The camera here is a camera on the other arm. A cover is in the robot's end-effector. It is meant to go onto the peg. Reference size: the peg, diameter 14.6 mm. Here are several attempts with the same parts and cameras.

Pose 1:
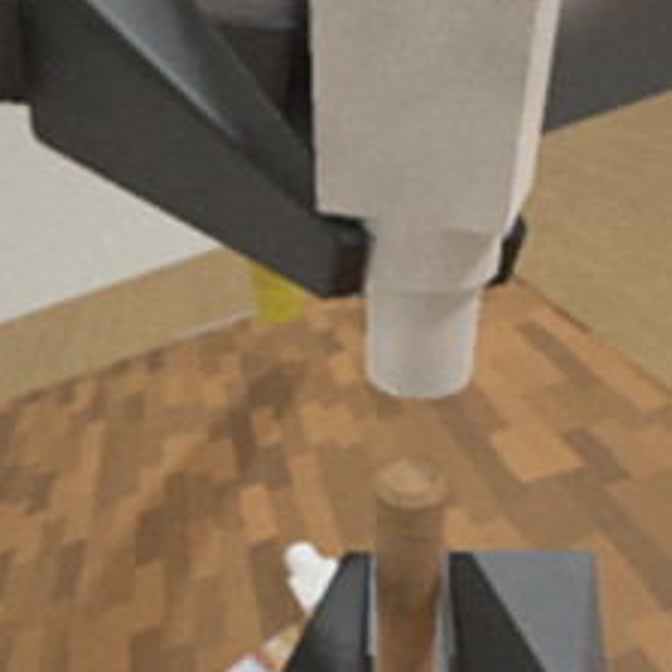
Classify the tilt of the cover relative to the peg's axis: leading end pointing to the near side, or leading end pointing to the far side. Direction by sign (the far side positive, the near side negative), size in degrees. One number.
-2

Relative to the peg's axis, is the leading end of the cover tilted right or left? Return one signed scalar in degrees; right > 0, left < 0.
-2

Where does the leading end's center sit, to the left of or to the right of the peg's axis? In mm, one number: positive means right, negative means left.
0.7
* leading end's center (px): [418, 372]

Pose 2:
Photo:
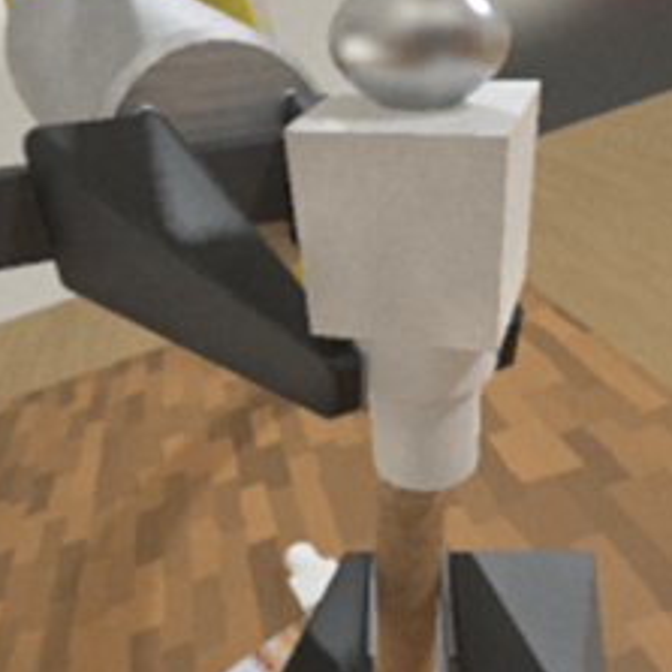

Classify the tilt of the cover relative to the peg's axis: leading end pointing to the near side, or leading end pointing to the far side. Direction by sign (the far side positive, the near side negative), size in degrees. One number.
0

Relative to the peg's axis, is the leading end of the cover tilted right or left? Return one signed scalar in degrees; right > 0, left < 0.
3

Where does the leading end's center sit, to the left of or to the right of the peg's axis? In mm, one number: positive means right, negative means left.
2.7
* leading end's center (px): [425, 458]

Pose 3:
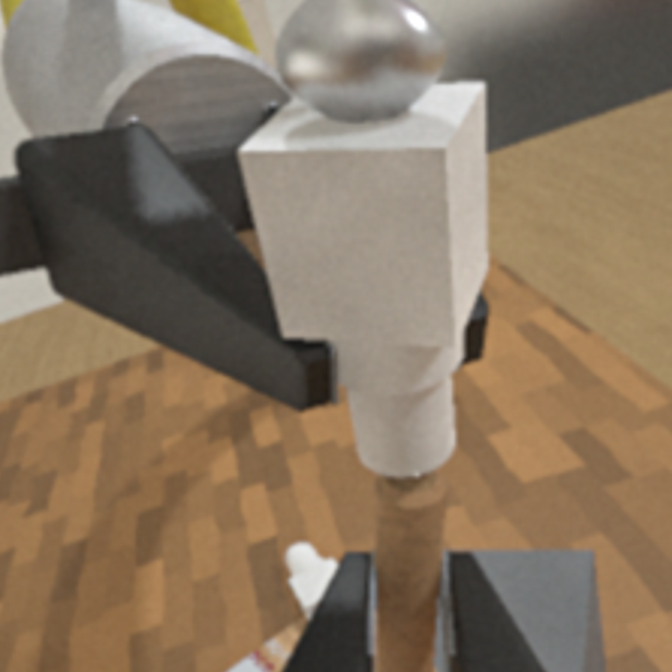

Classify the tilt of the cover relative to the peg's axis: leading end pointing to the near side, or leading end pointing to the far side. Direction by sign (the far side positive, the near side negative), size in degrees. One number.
3

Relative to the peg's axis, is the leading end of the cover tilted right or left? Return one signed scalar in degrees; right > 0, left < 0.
6

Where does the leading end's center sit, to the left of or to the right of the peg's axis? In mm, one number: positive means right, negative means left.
-1.2
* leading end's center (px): [406, 444]

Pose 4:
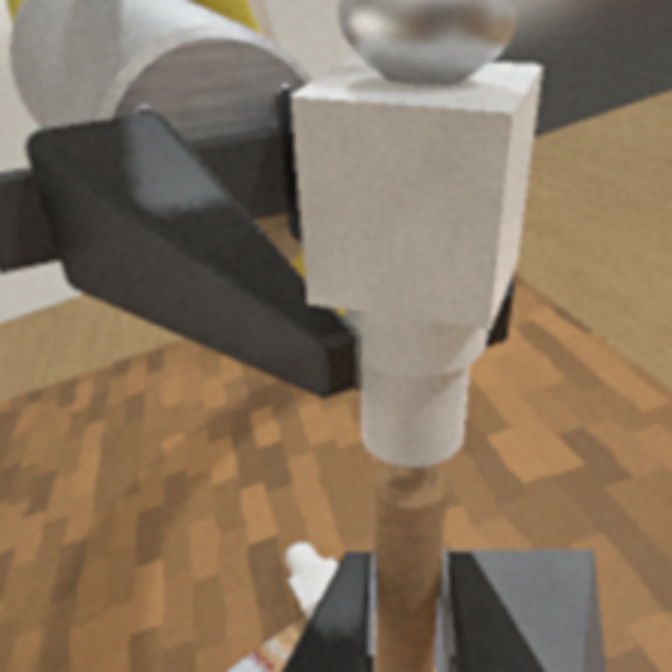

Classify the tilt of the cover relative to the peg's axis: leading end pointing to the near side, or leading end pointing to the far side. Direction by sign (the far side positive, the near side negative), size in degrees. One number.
0

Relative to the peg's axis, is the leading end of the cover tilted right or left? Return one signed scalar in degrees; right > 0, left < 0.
0

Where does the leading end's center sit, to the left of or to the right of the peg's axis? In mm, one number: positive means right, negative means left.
0.0
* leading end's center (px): [412, 435]

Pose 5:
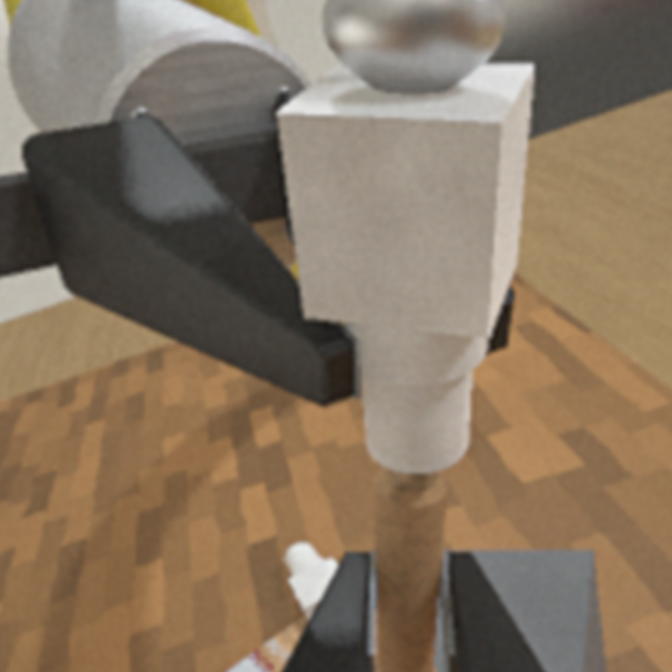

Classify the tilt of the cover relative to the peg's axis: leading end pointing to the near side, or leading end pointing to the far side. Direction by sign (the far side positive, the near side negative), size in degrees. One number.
2

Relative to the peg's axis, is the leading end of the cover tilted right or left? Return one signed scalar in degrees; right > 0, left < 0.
2

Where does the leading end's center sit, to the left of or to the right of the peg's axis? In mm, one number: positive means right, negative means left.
0.9
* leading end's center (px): [417, 441]

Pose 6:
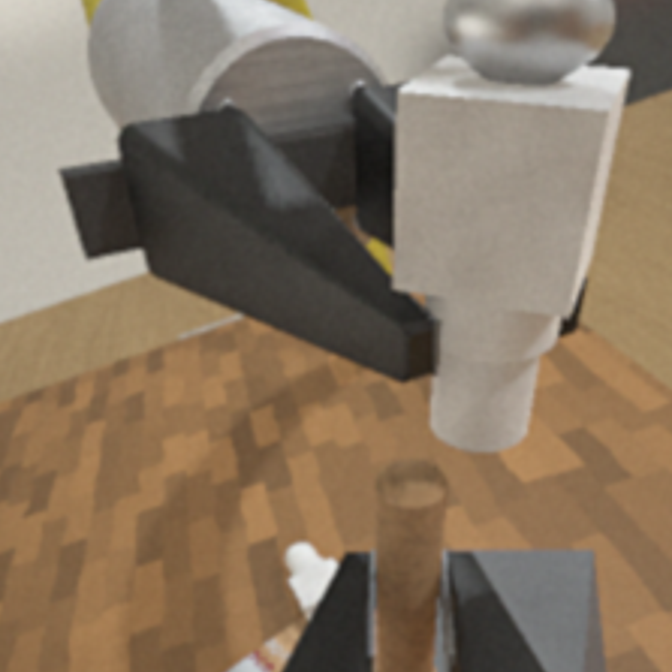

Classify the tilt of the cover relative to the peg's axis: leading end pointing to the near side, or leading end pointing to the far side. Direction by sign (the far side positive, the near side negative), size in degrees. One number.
-1

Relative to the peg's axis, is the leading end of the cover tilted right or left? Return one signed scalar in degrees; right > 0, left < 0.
-1

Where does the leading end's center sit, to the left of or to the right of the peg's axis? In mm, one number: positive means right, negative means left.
12.4
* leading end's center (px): [478, 423]

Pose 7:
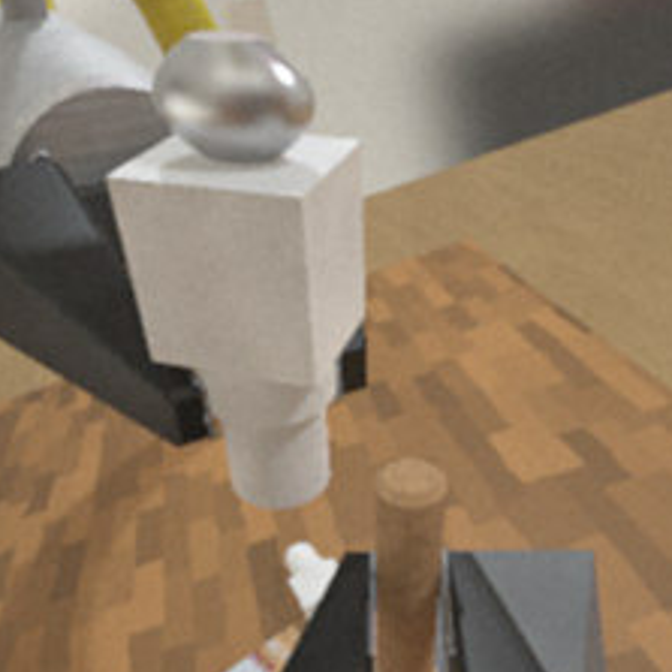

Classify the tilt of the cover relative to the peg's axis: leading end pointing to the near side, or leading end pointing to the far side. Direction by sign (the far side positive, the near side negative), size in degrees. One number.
0

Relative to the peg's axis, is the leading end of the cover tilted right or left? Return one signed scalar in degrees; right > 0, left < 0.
0

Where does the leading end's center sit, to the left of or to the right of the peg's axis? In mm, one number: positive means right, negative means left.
-25.5
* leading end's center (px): [281, 477]
